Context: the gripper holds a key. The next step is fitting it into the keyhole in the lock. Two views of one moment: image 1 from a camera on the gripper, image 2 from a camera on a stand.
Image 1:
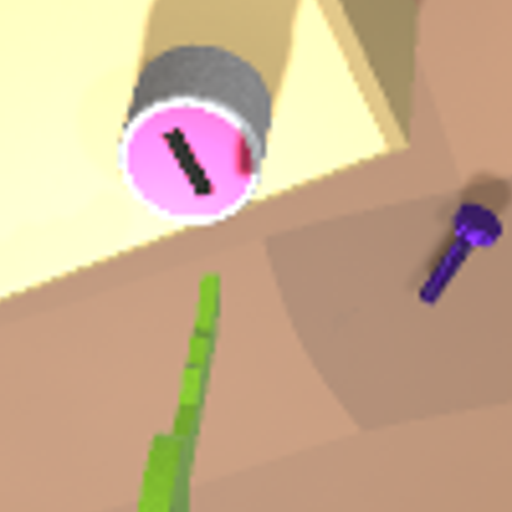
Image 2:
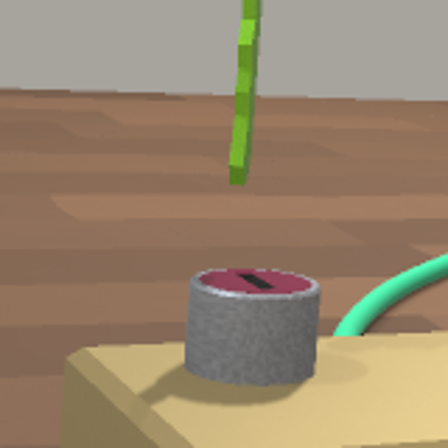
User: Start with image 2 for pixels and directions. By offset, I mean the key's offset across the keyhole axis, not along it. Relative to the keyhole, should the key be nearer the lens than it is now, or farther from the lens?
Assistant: Nearer
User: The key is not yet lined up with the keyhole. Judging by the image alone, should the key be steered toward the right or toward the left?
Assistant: Toward the right
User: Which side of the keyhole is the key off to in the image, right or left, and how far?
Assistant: Left, 3.2 mm
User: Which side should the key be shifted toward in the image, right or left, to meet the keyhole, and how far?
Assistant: Right, 3.2 mm
